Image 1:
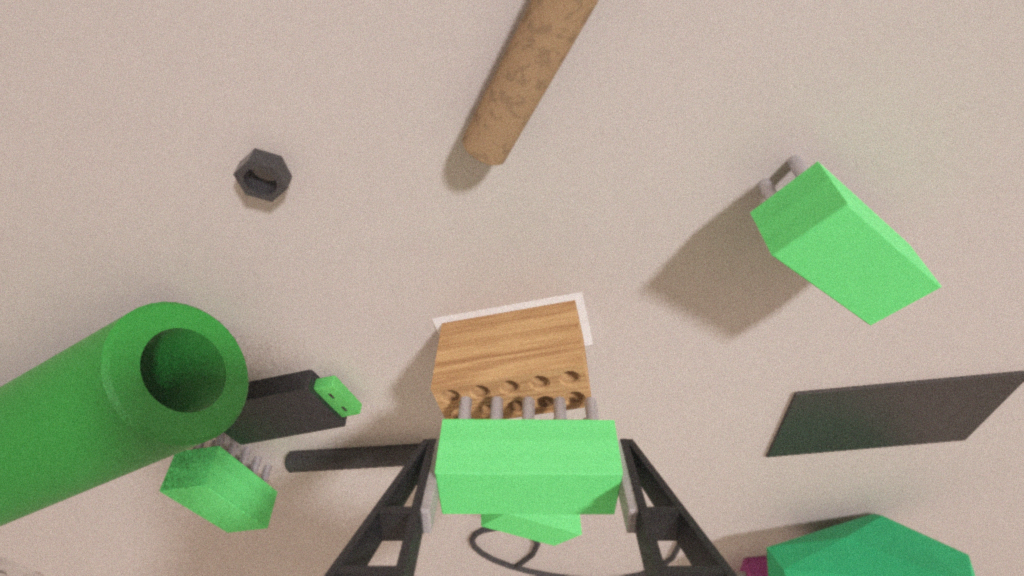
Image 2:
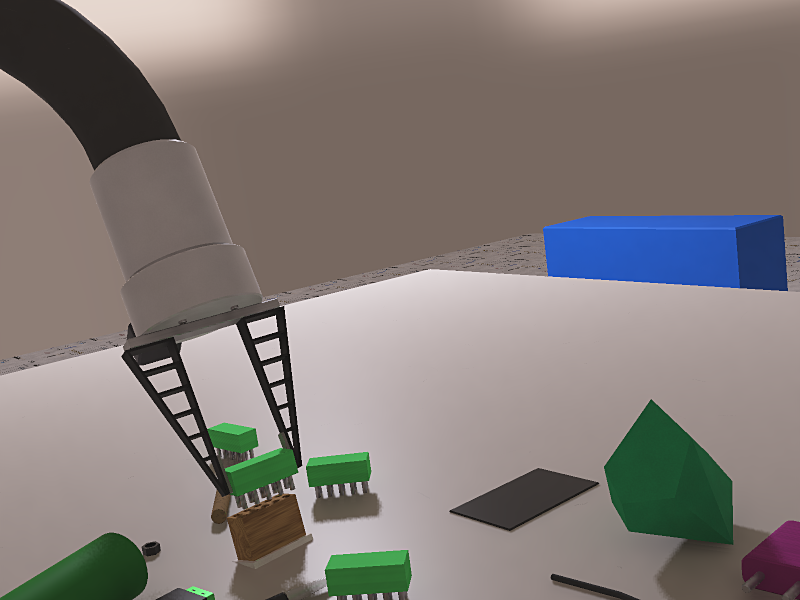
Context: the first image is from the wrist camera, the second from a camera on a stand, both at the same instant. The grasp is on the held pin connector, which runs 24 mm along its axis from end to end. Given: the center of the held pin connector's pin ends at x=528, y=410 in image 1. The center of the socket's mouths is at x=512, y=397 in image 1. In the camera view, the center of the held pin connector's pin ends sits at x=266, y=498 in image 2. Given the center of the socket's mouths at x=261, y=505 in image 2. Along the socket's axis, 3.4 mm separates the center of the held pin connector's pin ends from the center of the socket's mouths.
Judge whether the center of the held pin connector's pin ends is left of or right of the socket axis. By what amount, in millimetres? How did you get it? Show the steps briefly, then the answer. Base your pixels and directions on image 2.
Leading end at x=266, y=498, socket at x=261, y=505
Gap along the axis ≈ 3.4 mm
Pushed straight in, it lands at x=268, y=503
Its miss has a component of 7.1 px right
Scale that way ≈ 1.7 px/mm
Offset = 7.1 / 1.7 = 4.2 mm
Answer: Right, 4.2 mm
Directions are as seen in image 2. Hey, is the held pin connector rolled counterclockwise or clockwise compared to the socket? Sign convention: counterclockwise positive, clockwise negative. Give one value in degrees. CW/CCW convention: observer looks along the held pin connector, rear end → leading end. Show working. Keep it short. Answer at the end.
Across its leading end, its midline runs from x=240, y=508 to x=292, y=488
Matched to the socket, that would run from x=243, y=509 to x=288, y=487
So it's rolled about 13° clockwise
Answer: -13
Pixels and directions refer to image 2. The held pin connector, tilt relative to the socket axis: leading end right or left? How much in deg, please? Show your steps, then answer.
Leading end at x=266, y=498
20 mm back along its center line: x=258, y=466
If it were straight, that would be at x=258, y=466
The difference has a component of 0.1 px left
At about 1.7 px/mm, that's 0.1 / 1.7 = 0.1 mm
Its rear end leans asin(0.1 / 20) = 0° that way
Answer: 0 deg
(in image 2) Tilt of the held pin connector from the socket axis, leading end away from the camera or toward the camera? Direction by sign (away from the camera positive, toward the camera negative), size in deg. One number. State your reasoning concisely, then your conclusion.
If it were straight, the held pin connector would be seen about 78° from end-on
It's seen about 77° from end-on
Its rear end leans 78 - 77 = 1° toward the camera, so its leading end points away from the camera
Answer: 1
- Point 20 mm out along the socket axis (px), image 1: x=511, y=463
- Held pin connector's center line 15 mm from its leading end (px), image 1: x=528, y=460
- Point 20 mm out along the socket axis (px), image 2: x=252, y=473
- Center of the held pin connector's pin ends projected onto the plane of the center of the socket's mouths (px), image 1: x=527, y=400
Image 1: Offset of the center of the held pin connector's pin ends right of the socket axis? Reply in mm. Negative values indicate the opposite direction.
4.0
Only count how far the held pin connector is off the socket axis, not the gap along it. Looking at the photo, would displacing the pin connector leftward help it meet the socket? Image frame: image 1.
Yes
